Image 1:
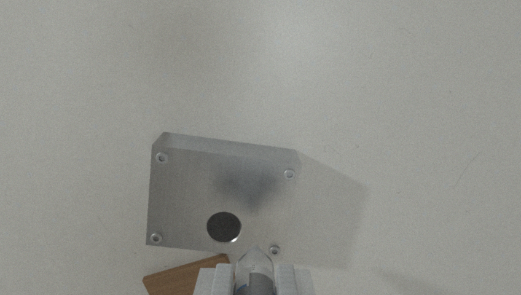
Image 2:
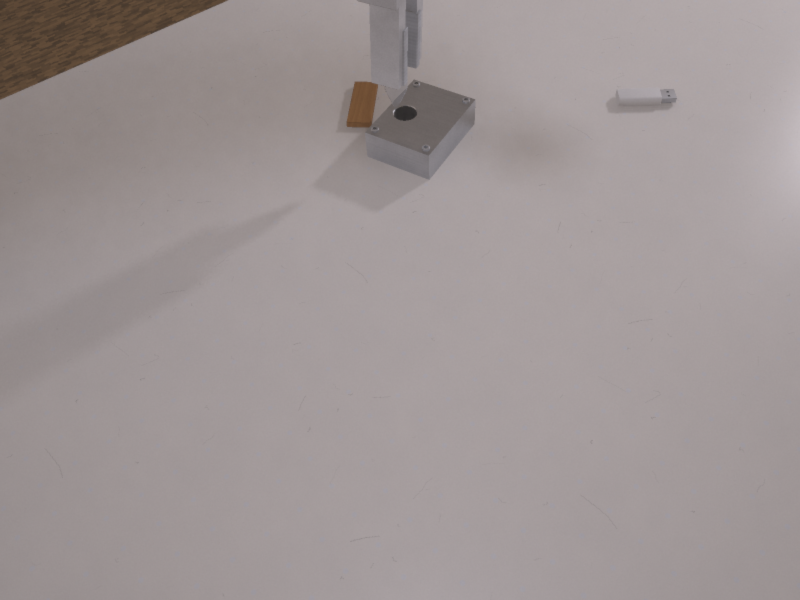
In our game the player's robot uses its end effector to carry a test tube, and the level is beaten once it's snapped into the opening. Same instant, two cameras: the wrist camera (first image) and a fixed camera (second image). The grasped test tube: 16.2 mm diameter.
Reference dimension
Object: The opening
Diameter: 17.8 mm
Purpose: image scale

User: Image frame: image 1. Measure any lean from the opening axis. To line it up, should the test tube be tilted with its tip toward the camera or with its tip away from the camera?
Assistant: Tilt it 3° with its tip toward the camera.
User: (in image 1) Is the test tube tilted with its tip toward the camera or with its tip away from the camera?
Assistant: It's tilted 3° with its tip away from the camera.
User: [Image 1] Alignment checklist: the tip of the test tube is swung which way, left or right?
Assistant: right
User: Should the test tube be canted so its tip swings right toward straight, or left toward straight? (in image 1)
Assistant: Left
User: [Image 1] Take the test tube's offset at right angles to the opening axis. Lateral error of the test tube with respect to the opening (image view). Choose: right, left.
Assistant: Right
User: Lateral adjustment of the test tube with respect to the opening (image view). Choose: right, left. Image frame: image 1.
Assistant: Left
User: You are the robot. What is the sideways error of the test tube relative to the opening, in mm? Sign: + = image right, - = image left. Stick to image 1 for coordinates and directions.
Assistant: +15.8 mm
